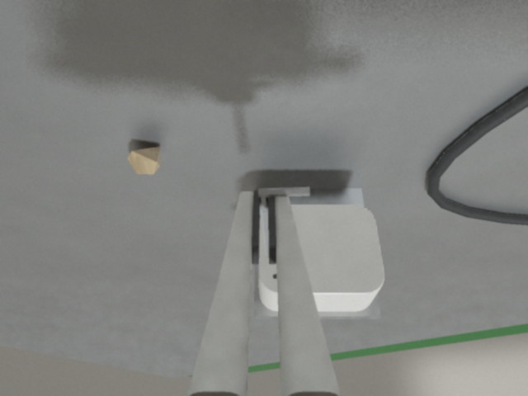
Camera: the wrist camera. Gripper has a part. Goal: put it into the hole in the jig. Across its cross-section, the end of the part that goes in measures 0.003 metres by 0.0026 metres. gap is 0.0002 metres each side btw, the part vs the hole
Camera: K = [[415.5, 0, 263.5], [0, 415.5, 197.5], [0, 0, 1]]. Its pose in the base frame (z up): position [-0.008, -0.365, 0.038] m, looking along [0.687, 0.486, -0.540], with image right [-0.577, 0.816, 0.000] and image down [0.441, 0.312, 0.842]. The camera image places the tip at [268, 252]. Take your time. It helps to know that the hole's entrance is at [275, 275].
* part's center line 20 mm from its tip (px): [266, 229]
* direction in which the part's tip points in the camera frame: [0.05, 0.56, 0.83]
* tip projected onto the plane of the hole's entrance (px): [268, 273]
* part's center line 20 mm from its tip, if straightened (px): [269, 230]
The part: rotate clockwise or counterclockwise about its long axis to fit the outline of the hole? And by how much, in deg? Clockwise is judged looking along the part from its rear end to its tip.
Unclear from this view: somewhere between 7 degrees clockwise and 32 degrees counterclockwise. A closer look or another angle would help.
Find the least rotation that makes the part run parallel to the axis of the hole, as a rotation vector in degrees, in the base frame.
[-1, 1, -3]
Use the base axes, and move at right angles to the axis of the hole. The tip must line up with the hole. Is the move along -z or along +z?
+z
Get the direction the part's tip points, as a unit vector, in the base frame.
[0.79, 0.62, 0.03]
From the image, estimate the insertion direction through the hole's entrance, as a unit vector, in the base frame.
[0.82, 0.58, 0.00]
